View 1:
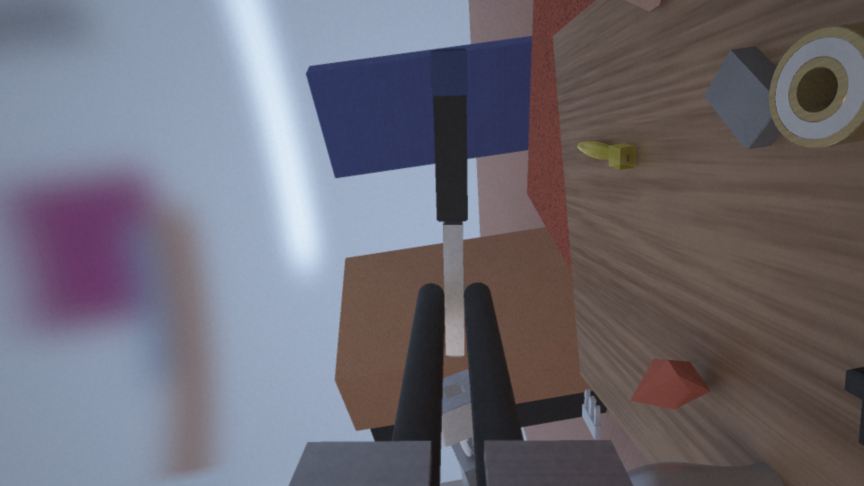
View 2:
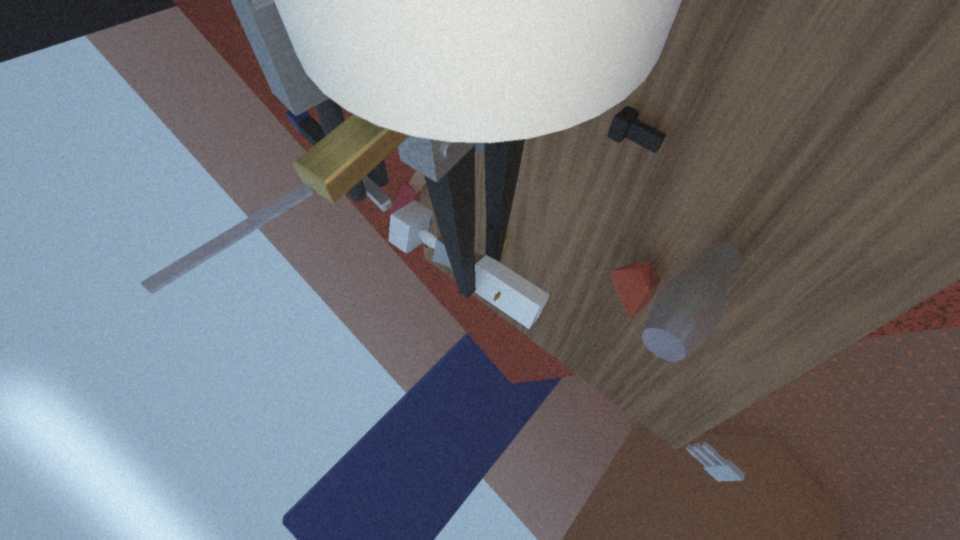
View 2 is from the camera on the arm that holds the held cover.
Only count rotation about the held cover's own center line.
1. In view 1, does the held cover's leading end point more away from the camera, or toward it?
toward
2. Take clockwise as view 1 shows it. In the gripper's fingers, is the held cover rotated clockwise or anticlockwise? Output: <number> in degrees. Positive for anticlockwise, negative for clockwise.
+21
